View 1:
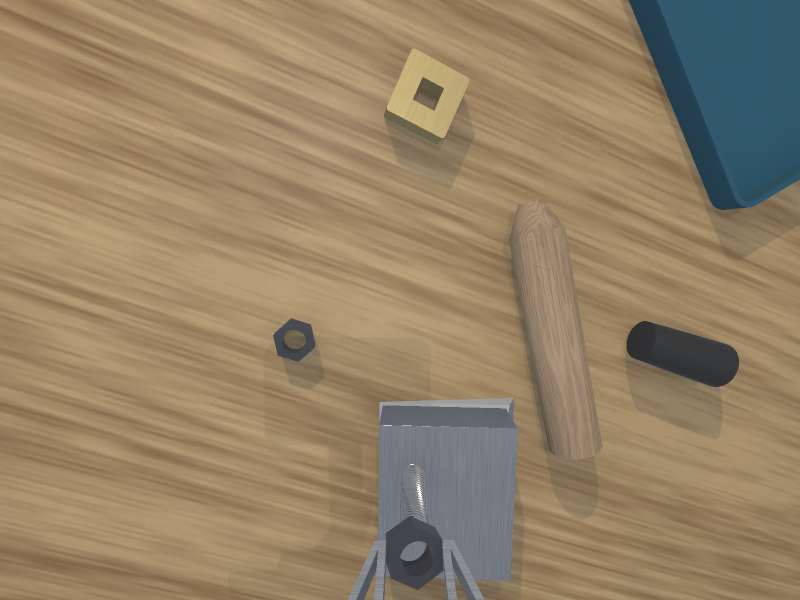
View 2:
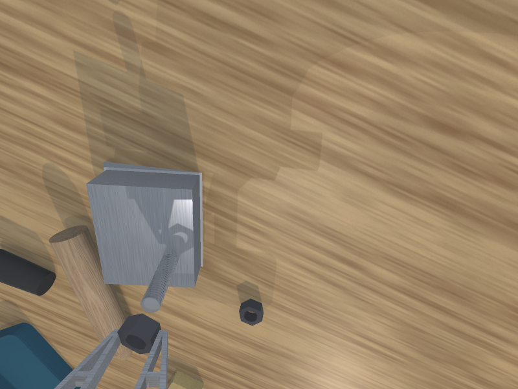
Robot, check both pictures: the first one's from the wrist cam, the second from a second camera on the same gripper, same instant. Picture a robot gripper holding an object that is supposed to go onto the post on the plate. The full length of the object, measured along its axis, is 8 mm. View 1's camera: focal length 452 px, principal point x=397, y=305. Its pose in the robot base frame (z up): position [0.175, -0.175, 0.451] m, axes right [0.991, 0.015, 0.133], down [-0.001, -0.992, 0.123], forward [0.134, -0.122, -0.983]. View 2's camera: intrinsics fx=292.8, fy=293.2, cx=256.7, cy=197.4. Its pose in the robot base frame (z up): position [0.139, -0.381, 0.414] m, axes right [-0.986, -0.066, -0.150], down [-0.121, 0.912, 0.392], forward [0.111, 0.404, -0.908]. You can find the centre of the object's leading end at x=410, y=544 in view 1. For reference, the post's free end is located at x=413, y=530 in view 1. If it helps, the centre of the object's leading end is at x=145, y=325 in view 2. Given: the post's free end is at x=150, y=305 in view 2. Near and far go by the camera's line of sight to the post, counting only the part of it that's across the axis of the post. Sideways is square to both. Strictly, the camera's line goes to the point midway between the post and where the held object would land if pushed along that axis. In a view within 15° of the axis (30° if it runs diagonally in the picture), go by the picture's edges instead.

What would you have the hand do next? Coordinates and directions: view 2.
Tilt the object's tail end 9° right and 12° closer to the camera, pivoting on its leading end. Shift the object 1.8 mm left and 1.6 mm closer to the camera. Then slide it straight on.
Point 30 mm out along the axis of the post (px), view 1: x=414, y=598
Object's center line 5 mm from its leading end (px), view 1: x=414, y=552
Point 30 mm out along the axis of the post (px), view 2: x=126, y=361
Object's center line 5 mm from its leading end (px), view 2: x=139, y=335
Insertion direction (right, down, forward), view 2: [-0.01, -0.41, 0.91]
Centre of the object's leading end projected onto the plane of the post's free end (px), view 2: x=152, y=309
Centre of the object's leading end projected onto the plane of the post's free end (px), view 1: x=410, y=524
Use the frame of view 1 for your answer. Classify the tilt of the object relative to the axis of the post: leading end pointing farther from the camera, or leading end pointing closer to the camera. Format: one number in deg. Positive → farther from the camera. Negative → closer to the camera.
8
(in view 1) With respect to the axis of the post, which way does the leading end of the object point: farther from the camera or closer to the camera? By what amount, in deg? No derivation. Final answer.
8° farther
